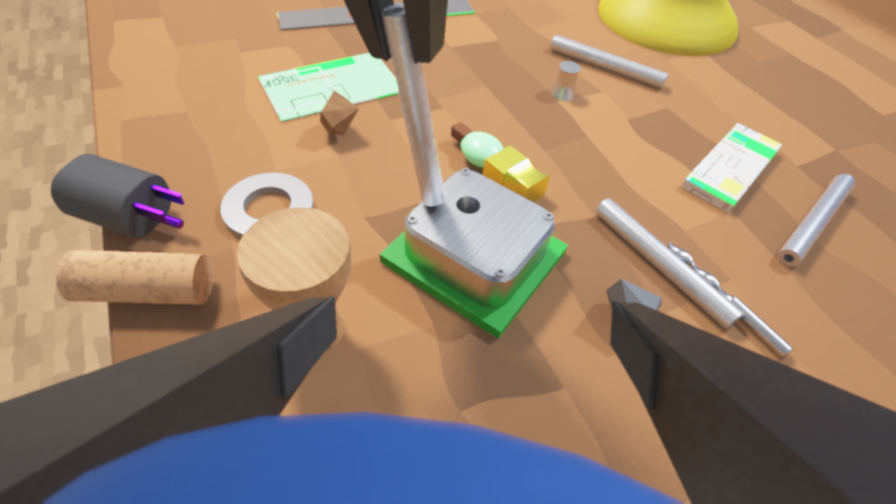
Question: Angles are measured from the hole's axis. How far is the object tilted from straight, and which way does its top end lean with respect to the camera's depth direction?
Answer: 3.4 degrees, top end away from the camera
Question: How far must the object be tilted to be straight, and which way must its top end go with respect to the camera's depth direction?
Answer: 3.4 degrees, top end toward the camera
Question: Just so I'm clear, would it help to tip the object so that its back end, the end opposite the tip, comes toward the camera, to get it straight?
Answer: Yes
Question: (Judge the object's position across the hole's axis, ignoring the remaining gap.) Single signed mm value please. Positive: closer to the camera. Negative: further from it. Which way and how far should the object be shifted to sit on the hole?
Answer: -1.6
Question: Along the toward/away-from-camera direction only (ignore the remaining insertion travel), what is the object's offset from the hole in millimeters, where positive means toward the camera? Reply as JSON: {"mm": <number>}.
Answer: {"mm": 1.6}
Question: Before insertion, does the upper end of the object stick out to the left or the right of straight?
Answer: left
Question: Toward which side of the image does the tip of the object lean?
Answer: Right
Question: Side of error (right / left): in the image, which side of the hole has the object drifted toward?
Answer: Left
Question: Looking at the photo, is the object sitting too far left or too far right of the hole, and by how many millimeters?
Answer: Too far left, 16.7 mm
